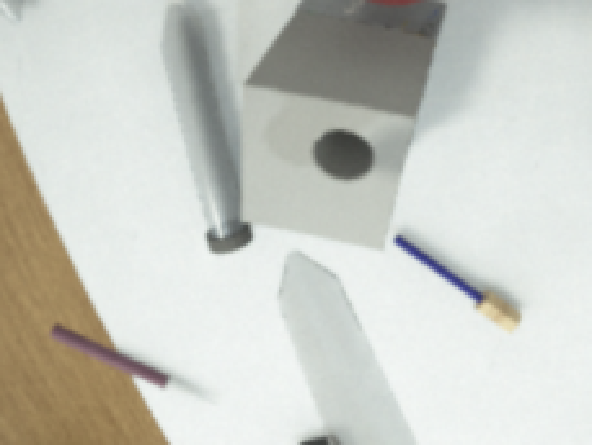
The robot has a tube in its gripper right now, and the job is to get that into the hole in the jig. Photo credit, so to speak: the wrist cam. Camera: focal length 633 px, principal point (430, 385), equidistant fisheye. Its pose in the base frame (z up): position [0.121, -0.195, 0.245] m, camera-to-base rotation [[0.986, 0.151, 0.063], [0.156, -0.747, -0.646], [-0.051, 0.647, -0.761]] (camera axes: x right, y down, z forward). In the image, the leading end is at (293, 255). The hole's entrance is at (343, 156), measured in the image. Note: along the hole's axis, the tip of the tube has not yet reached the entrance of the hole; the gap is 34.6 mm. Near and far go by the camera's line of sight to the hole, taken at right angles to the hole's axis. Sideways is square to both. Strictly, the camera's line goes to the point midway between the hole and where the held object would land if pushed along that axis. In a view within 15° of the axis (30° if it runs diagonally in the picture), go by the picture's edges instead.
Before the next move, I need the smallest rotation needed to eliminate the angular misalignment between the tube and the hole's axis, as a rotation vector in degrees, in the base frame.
[4, -29, -8]
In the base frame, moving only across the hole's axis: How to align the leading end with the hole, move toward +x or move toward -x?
+x
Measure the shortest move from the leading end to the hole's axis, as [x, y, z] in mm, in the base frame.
[5.4, 7.7, 2.4]
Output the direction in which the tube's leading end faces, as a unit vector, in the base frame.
[-0.48, 0.19, -0.86]
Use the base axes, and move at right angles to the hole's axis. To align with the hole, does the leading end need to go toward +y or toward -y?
+y
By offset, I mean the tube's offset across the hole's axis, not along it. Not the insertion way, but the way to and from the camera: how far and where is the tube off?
9.2 mm too far from the camera
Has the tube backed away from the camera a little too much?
Yes
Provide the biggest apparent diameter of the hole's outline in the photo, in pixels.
62
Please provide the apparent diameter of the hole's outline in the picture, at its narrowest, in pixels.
48
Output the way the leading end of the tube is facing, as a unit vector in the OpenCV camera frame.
[-0.40, -0.77, 0.50]
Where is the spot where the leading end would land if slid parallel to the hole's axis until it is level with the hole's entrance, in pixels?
(324, 175)
